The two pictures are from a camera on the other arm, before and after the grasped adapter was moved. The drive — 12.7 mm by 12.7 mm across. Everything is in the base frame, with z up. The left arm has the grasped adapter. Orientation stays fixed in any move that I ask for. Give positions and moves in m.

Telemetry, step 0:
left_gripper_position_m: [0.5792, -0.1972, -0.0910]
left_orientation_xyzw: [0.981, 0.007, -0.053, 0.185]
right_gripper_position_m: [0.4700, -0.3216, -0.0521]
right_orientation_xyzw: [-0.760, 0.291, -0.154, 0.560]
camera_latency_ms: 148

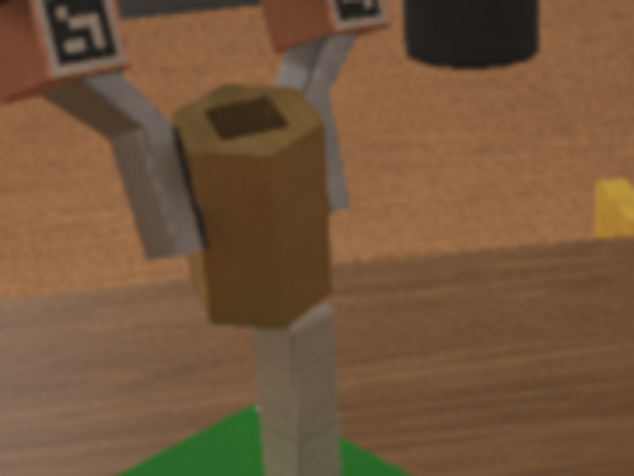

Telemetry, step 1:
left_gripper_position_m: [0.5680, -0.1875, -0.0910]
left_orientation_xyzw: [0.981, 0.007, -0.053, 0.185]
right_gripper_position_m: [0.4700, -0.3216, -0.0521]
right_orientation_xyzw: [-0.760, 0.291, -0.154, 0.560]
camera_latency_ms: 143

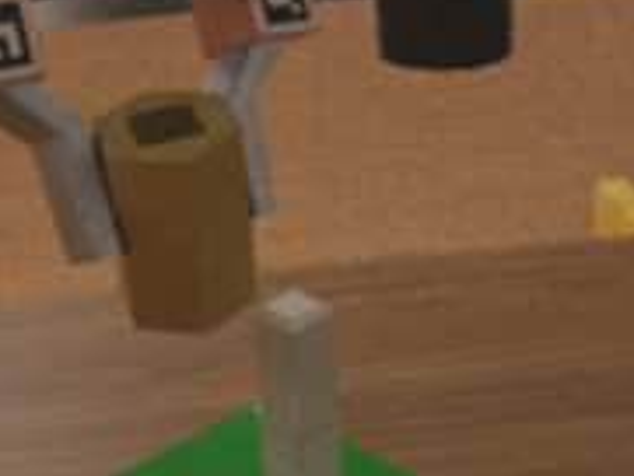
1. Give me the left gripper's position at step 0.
[0.5792, -0.1972, -0.0910]
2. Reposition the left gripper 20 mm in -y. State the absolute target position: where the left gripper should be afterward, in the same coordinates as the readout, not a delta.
[0.5680, -0.2075, -0.0910]
